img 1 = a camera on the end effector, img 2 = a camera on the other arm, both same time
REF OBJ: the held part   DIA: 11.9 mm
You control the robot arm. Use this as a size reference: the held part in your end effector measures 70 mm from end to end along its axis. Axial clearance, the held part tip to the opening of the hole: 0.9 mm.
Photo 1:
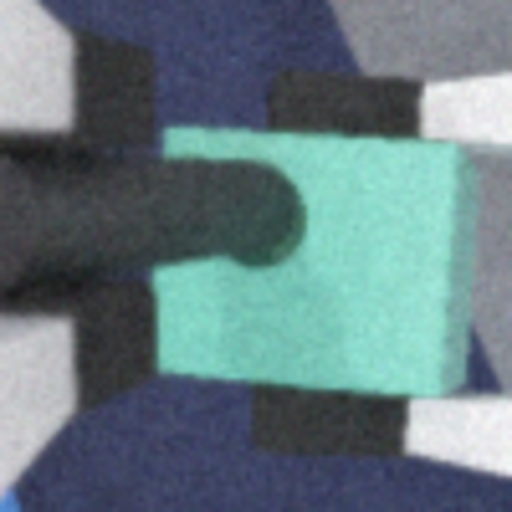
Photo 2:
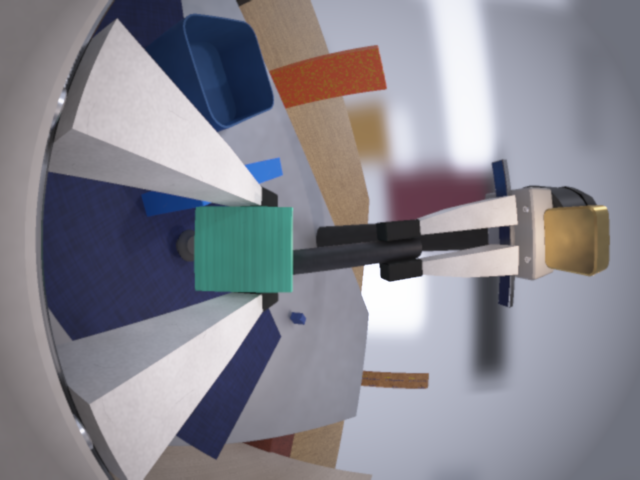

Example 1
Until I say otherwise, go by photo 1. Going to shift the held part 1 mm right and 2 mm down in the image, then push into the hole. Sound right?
Not yet. Swing the held part's back end 4° right and 6° up in the image, pivoting on its tip. Then make that move, and guide it straight in.
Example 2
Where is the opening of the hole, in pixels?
(258, 219)
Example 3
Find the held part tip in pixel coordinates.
(253, 205)
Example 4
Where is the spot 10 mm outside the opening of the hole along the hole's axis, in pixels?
(239, 213)
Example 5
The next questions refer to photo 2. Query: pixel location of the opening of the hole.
(289, 259)
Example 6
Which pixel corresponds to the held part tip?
(291, 262)
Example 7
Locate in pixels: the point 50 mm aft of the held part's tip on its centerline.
(385, 251)
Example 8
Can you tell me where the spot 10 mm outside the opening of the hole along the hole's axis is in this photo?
(310, 259)
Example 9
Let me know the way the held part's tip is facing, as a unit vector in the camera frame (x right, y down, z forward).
[-0.97, 0.10, -0.22]
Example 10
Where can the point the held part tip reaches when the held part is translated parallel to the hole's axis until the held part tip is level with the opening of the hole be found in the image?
(289, 262)
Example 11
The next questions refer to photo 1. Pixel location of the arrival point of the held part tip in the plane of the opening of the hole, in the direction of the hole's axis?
(254, 206)
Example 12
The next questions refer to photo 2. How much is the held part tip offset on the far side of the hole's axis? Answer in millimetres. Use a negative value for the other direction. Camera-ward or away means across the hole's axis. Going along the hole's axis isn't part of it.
1
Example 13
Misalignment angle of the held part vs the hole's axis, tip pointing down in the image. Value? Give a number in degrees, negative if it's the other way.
6
